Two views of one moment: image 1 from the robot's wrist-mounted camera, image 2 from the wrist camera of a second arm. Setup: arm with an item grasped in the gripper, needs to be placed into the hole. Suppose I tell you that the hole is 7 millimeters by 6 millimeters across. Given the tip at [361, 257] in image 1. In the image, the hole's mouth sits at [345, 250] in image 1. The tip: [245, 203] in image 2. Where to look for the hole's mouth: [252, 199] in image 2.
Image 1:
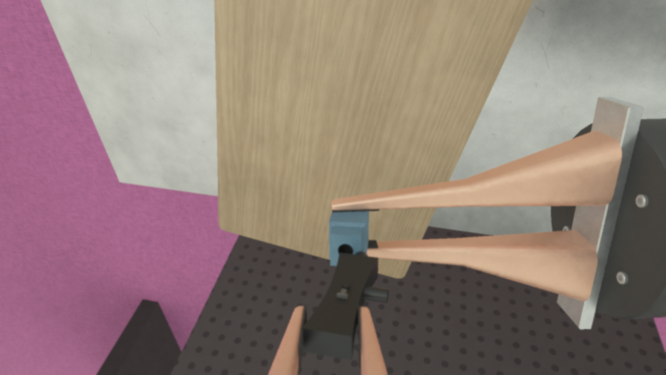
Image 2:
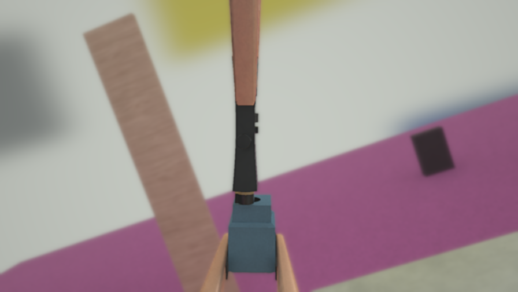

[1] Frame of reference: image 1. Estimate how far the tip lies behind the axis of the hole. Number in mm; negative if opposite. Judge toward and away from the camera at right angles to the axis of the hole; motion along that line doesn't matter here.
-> 1.1
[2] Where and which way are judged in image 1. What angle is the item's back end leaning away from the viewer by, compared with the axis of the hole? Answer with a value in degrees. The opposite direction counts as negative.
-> 1
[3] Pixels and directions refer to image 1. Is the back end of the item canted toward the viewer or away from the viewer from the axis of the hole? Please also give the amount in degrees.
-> 1° away
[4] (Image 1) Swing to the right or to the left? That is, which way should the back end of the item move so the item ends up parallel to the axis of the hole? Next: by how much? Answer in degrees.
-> 7° right
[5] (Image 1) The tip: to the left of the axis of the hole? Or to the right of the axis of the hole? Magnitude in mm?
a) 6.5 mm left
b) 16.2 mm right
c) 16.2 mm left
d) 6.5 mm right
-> d
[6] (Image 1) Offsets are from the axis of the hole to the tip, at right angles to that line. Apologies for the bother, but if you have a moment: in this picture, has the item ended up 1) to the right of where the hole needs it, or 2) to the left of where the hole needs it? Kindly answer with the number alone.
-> 1
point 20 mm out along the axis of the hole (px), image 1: [339, 279]
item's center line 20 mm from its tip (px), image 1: [349, 286]
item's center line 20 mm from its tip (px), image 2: [245, 146]
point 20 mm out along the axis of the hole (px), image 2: [252, 146]
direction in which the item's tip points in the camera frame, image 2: [0.00, 1.00, 0.07]
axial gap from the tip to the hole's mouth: 0.9 mm
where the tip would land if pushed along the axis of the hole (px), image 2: [245, 205]
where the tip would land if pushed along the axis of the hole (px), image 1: [361, 256]
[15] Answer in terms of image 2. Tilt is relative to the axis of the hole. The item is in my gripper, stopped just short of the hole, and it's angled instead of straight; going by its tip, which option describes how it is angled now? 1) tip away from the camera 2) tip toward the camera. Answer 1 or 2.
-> 2
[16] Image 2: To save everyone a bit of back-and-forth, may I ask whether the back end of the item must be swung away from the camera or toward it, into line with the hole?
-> Toward
